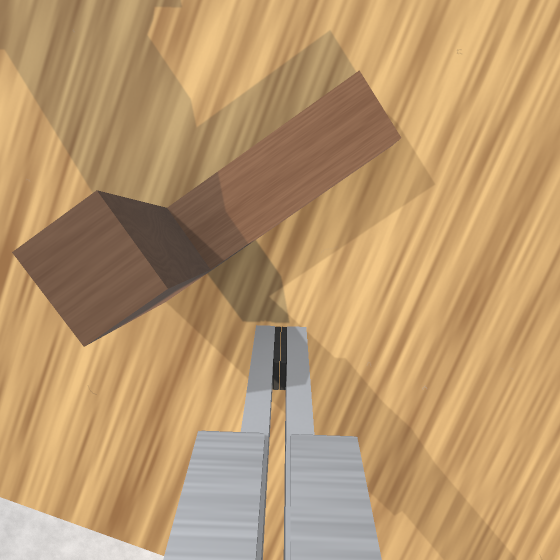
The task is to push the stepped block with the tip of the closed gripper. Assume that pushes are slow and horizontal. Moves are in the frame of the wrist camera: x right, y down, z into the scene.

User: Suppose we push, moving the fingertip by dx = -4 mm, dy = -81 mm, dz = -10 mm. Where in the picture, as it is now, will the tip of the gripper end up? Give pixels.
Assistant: (269, 129)

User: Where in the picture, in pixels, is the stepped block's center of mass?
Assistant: (198, 226)

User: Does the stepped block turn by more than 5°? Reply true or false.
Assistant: true

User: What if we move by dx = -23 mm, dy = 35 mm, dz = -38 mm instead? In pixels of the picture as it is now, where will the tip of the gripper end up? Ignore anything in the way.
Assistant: (204, 476)

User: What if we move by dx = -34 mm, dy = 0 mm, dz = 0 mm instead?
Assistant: (196, 339)

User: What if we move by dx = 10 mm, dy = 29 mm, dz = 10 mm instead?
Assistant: (303, 402)
